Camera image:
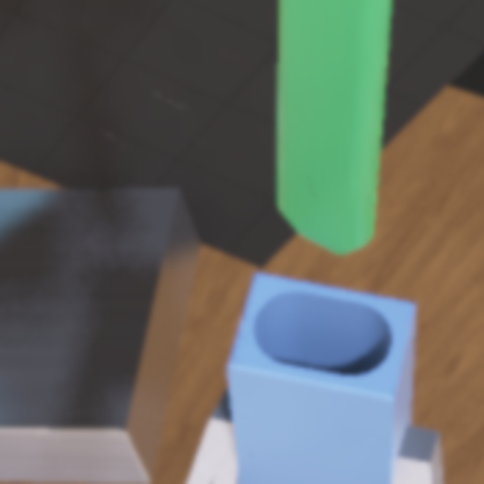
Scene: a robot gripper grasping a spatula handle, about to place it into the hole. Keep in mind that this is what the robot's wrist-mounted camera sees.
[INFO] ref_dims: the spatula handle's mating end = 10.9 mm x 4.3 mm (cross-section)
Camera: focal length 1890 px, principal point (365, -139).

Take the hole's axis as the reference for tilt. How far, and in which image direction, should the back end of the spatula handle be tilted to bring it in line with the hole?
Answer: 2° to the left
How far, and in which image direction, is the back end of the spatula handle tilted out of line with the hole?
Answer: 2° to the right
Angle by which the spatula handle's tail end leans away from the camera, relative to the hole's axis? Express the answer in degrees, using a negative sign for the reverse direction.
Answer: -3
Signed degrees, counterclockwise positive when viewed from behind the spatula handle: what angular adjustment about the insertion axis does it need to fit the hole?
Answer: +17
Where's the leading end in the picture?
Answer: (324, 235)
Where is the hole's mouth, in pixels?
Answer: (322, 333)
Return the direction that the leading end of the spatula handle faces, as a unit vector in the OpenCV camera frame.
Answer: [-0.04, 0.65, 0.76]
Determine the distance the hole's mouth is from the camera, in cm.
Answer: 22.5 cm
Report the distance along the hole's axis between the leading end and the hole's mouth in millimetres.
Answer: 22 mm
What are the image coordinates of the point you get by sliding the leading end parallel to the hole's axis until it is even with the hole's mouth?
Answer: (326, 339)
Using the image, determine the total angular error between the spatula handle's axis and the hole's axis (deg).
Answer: 3°
